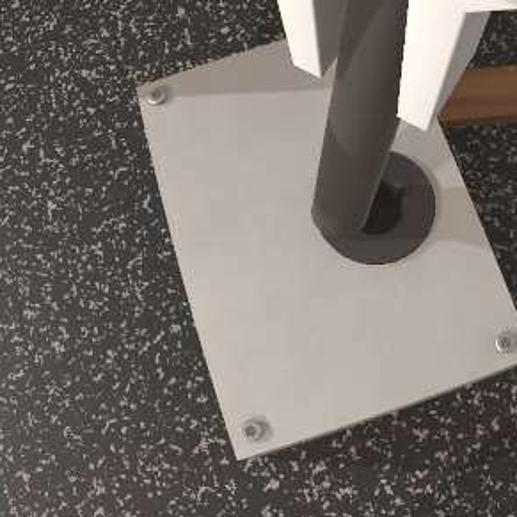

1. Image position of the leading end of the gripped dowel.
(339, 212)
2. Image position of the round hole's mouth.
(375, 204)
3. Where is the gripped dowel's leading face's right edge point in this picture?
(366, 213)
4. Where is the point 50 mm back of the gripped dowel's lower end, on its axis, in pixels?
(370, 92)
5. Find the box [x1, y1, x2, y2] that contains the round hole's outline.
[346, 177, 403, 231]
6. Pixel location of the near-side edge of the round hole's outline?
(376, 231)
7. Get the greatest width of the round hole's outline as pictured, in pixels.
57 px
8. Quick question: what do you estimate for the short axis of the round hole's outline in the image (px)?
54 px
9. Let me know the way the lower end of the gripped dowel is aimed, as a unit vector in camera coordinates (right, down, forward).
[-0.15, 0.41, 0.90]
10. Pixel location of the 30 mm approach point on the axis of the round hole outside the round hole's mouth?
(377, 155)
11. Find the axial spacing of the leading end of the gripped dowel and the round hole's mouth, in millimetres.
1.4 mm
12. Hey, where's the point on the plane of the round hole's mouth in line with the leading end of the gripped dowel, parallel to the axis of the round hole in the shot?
(339, 214)
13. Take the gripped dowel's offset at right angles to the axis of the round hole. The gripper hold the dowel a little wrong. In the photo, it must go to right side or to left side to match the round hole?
Right side
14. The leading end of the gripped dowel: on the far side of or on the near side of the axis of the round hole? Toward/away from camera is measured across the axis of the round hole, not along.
near side
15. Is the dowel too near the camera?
Yes
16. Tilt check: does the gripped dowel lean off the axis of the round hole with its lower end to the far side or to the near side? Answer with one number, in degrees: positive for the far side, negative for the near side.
-7
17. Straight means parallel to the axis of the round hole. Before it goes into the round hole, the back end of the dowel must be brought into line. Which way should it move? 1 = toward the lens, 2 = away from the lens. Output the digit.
1
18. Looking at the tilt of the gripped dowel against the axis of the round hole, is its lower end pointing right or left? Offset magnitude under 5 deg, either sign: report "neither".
left
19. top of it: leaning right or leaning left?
right
